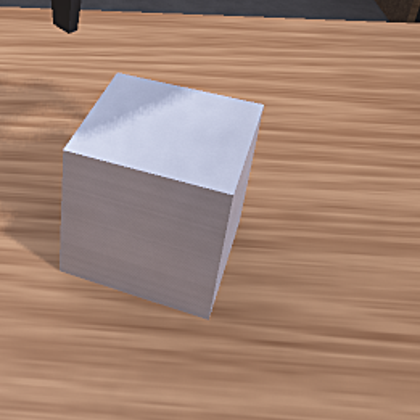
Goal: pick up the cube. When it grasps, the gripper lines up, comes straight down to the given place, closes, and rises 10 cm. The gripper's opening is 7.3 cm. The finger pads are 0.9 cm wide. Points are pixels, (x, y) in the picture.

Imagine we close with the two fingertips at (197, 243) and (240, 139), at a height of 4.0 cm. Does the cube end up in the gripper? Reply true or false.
true
